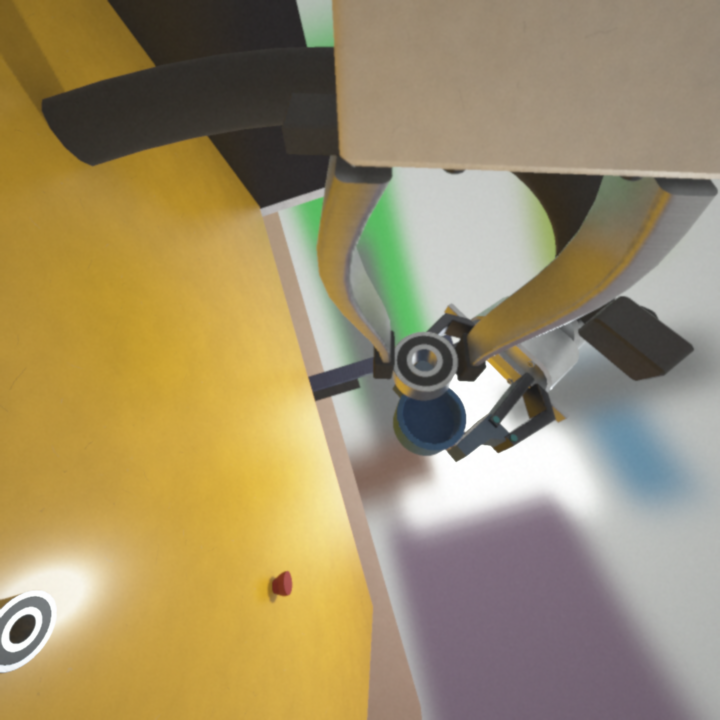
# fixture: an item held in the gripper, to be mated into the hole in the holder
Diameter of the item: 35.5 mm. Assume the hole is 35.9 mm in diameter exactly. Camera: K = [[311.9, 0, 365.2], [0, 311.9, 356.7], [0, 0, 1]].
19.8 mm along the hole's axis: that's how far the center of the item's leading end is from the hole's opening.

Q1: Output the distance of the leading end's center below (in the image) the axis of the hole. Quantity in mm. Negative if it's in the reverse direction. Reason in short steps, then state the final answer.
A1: Leading end at x=422, y=371, hole at x=432, y=414
Gap along the axis ≈ 19.8 mm
Pushed straight in, it lands at x=416, y=382
Its miss has a component of 31.6 px up in the image
Scale that way ≈ 1.53 px/mm
Offset = 31.6 / 1.53 = 20.7 mm
So: -20.7
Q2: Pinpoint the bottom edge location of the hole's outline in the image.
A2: x=434, y=443
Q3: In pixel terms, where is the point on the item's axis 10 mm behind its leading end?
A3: x=423, y=364
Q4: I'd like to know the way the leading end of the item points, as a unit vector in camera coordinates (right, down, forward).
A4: [0.09, 0.41, 0.91]
